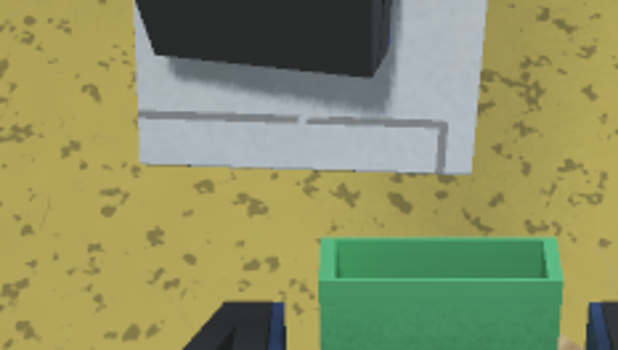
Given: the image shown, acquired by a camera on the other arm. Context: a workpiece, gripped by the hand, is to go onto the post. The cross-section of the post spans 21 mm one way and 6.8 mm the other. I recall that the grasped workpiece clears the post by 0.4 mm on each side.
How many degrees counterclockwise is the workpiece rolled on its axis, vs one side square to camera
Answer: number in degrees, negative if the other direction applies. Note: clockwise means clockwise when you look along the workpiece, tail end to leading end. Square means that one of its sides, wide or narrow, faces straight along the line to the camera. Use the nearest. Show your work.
Across its leading end, its midline runs from (147, 130) to (465, 141)
Square to the camera, that would run from (147, 130) to (465, 140)
So it's rolled about 0°
Answer: 0
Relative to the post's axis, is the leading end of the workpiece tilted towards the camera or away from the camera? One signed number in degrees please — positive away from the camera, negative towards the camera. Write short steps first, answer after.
If it were straight, the workpiece would be seen about 60° from end-on
It's seen about 62° from end-on
Its tail end leans 62 - 60 = 2° away from the camera, so its leading end points towards the camera
Answer: -2
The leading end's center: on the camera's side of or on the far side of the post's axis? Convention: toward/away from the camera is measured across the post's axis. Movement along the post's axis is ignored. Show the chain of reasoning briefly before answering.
Leading end at (307, 135), post at (439, 258)
Gap along the axis ≈ 11.9 mm
Pushed straight on, it lands at (311, 253)
Its miss has a component of 5.6 px away from the camera
Scale that way ≈ 6.49 px/mm
Offset = 5.6 / 6.49 = 0.9 mm
Answer: far side
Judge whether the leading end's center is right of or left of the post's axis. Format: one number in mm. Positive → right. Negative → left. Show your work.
Leading end at (307, 135), post at (439, 258)
Gap along the axis ≈ 11.9 mm
Pushed straight on, it lands at (311, 253)
Its miss has a component of 128.5 px left
Scale that way ≈ 11.42 px/mm
Offset = 128.5 / 11.42 = 11.3 mm
Answer: -11.3
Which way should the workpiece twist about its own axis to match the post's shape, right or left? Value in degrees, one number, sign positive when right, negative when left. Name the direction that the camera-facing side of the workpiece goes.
-1
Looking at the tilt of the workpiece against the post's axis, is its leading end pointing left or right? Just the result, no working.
left
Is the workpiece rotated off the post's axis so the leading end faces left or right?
left
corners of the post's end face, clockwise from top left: (320, 236), (556, 236), (563, 281), (318, 281)
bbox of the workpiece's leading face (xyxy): [140, 97, 470, 177]
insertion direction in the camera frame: [0.00, 0.81, 0.58]
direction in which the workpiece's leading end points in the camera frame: [-0.05, 0.83, 0.55]
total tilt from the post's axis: 4°
